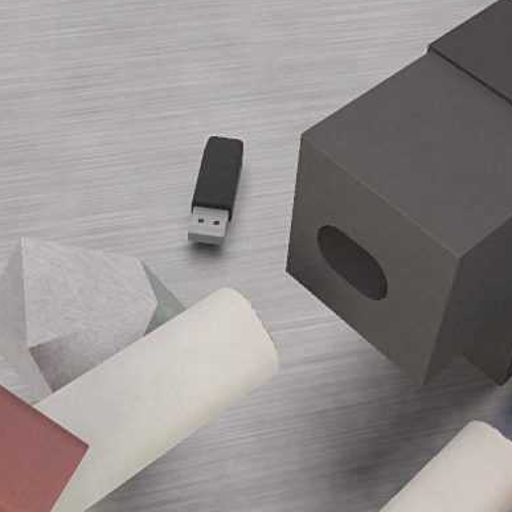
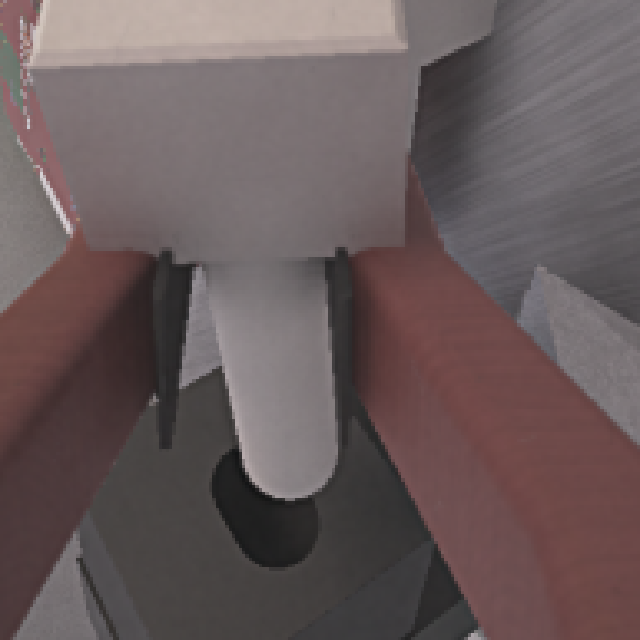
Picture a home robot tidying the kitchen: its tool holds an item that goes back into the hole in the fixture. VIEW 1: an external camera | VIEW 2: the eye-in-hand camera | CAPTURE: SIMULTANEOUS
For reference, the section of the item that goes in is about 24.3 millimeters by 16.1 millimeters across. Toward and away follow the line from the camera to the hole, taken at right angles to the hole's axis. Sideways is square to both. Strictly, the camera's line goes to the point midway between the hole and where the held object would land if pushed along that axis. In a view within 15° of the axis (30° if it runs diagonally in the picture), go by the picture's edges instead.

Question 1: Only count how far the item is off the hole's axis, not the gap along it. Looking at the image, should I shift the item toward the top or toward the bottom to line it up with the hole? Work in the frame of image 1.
Shift it toward the bottom of the image.
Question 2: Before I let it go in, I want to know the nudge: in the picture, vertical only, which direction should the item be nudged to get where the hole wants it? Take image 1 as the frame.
Down
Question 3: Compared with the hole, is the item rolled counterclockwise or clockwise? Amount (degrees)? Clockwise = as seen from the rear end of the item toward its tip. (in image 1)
Clockwise, 33°
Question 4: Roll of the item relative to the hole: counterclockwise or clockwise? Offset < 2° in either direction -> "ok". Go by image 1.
Clockwise
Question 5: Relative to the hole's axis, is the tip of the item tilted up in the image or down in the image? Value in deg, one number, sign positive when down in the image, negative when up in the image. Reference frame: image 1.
2
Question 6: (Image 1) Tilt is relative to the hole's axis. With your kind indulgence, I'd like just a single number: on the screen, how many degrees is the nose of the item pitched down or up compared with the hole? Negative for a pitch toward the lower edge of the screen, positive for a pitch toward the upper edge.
-2°
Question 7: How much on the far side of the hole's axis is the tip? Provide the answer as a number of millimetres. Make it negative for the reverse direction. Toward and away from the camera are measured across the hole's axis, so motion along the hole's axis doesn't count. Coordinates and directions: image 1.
3.7
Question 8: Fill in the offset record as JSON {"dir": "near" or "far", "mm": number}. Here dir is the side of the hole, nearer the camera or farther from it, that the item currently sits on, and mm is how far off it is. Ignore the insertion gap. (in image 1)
{"dir": "far", "mm": 3.7}
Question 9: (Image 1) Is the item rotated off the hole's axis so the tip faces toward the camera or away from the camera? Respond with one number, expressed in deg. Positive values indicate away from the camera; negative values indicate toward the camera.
6
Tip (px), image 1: (250, 329)
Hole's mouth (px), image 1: (351, 262)
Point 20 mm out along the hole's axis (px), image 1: (295, 305)
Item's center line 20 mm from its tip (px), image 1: (187, 372)
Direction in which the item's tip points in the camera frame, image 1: [0.69, -0.41, 0.60]
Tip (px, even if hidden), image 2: (290, 427)
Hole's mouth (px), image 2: (264, 503)
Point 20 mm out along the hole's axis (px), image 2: (266, 453)
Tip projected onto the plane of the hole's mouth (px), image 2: (285, 510)
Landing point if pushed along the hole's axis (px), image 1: (341, 261)
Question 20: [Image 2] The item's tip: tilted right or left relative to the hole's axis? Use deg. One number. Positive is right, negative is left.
5
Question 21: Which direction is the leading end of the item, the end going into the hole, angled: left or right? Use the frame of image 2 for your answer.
right
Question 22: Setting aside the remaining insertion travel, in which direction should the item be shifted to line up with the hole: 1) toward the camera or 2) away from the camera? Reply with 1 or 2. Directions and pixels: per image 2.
2
